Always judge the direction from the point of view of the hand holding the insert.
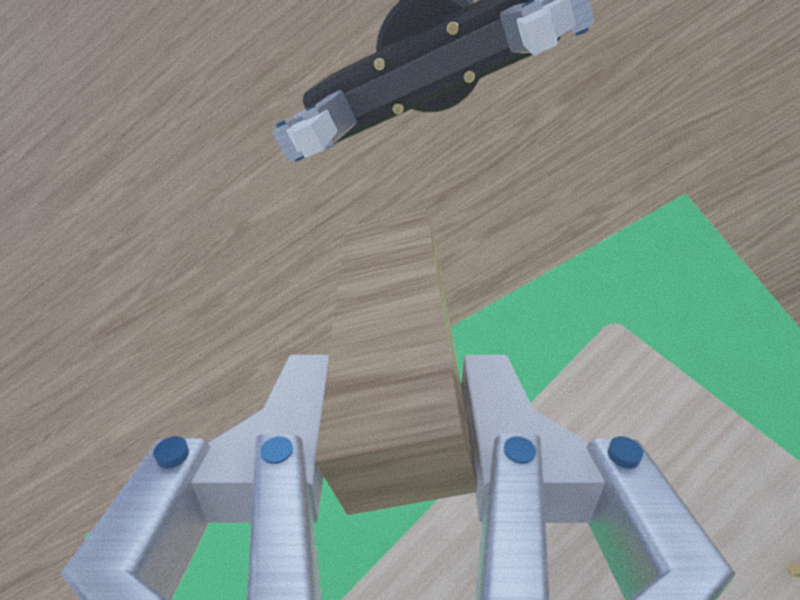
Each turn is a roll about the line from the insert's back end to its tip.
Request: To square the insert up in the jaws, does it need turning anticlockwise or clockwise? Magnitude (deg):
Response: 15.5° clockwise
